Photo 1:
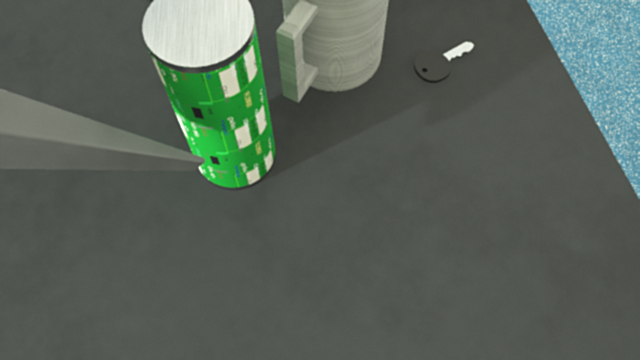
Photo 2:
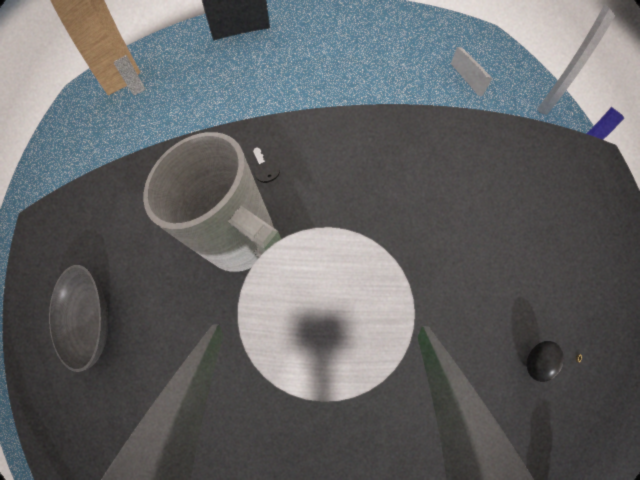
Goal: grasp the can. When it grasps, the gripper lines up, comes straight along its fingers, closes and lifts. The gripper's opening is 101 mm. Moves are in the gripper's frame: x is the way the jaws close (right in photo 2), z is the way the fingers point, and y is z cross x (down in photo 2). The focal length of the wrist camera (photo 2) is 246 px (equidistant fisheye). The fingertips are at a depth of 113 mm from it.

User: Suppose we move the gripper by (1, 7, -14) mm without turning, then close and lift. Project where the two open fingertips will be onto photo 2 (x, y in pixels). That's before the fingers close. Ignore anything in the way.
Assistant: (219, 359) and (424, 360)

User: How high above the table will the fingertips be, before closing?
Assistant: 87 mm

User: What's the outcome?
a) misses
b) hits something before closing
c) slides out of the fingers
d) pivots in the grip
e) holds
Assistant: c

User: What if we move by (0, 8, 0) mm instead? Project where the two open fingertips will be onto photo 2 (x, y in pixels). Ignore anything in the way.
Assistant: (225, 339) and (415, 341)

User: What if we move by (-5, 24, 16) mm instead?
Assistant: (230, 334) and (394, 337)

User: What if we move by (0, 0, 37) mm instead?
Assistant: (239, 284) and (402, 285)

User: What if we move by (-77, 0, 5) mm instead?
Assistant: (121, 306) and (267, 326)

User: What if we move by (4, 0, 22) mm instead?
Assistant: (239, 301) and (415, 302)

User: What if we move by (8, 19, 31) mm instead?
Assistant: (254, 313) and (410, 313)

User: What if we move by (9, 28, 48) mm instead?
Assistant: (263, 304) and (403, 304)
